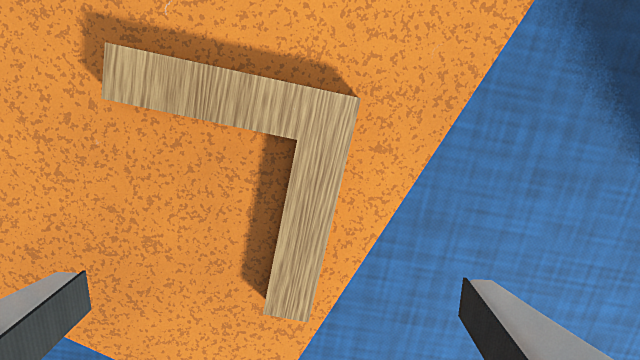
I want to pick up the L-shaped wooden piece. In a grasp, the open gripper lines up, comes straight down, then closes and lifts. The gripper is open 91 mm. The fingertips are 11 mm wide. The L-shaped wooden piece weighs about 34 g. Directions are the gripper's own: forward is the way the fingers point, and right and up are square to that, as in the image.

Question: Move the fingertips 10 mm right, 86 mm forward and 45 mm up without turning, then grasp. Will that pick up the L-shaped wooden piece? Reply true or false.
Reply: false

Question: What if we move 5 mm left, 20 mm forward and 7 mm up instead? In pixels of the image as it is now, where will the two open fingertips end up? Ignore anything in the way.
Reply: [107, 231] and [419, 236]

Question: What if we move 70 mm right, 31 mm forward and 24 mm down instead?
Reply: [358, 308] and [624, 312]
